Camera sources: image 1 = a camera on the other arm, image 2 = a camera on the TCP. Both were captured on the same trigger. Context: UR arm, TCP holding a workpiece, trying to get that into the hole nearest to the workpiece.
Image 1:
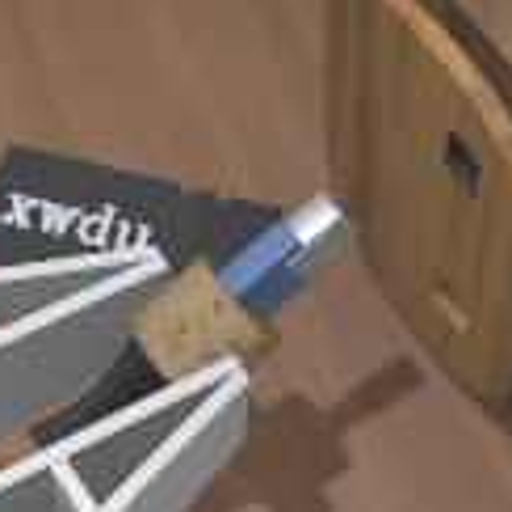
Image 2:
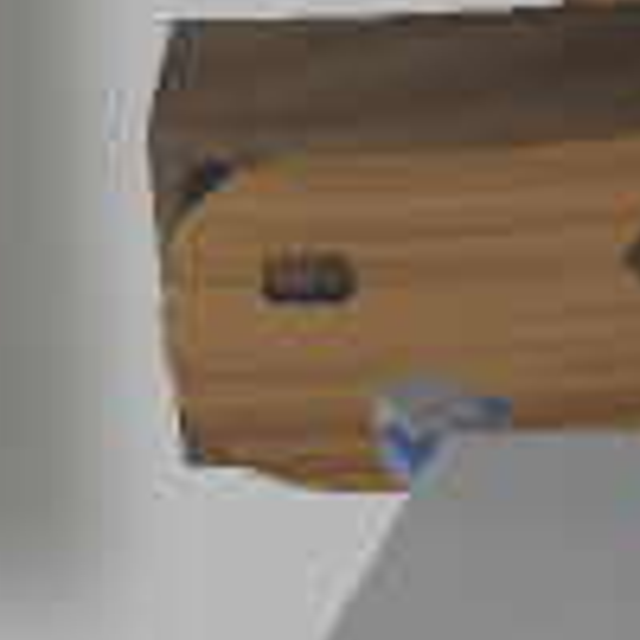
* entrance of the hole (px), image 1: (462, 164)
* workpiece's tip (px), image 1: (341, 210)
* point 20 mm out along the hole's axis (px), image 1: (314, 258)
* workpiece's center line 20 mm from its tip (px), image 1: (213, 324)
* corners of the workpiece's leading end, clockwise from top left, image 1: (318, 186), (339, 205), (363, 234), (344, 217)
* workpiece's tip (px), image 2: (412, 398)
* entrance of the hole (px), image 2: (307, 278)
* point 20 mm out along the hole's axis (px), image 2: (309, 392)
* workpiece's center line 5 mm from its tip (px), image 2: (435, 425)
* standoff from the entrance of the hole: 11.6 mm
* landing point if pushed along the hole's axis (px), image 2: (404, 334)
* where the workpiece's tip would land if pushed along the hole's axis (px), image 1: (422, 160)
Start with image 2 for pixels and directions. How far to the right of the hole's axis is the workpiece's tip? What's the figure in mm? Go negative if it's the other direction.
9.0
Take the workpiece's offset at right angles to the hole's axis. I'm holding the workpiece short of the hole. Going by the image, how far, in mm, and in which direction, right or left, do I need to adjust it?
9.0 mm, left
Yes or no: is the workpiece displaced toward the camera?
No
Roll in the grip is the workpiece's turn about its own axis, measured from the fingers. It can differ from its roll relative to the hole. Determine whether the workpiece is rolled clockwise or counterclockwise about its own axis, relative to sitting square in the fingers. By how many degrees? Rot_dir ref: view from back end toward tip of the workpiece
0 degrees
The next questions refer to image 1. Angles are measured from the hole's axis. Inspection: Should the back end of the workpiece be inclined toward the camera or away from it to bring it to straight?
The back end should be inclined 19° toward the camera.
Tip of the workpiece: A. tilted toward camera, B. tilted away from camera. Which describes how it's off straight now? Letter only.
A
